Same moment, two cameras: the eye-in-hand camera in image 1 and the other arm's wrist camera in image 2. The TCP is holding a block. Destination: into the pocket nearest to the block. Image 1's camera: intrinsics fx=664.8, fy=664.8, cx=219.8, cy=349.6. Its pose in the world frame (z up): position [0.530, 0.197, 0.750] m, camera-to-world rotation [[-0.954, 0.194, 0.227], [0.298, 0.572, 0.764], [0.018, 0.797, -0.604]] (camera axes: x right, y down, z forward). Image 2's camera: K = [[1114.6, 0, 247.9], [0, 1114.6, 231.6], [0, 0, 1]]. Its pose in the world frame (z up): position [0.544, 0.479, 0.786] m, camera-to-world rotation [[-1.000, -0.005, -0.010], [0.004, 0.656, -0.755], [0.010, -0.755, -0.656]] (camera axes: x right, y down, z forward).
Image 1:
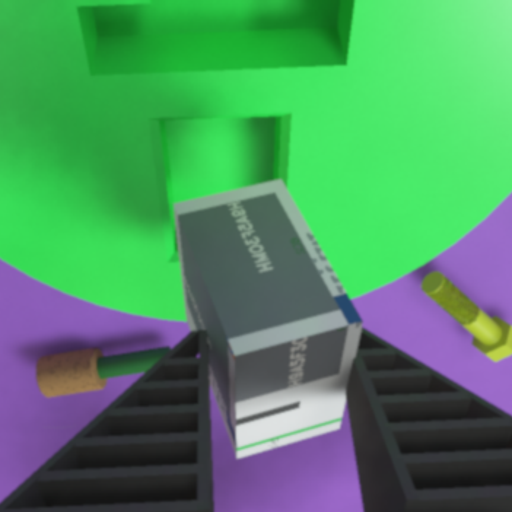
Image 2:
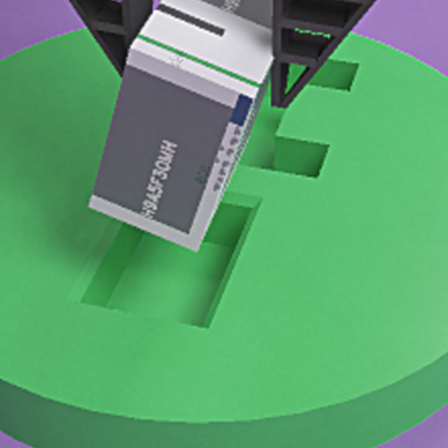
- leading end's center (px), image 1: [229, 254]
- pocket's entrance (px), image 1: [222, 195]
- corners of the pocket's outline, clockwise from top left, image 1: [158, 126], [282, 121], [275, 253], [174, 256]
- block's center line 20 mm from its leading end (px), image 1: [259, 320]
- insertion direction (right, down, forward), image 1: [-0.02, -0.80, 0.60]
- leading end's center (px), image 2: [171, 174]
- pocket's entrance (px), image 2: [169, 245]
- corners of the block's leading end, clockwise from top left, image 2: [148, 105], [245, 145], [196, 251], [88, 206]
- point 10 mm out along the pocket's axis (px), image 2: [168, 210]
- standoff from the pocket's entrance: 19.9 mm
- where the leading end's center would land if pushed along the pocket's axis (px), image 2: [174, 246]
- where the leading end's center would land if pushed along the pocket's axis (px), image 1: [227, 195]
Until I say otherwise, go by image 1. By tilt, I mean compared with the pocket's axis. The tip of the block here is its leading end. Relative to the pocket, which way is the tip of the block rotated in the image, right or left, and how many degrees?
Left, 16 degrees
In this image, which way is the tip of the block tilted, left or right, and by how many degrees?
Left, 16 degrees
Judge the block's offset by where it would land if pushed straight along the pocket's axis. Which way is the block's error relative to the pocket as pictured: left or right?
Right
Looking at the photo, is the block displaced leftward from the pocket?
No
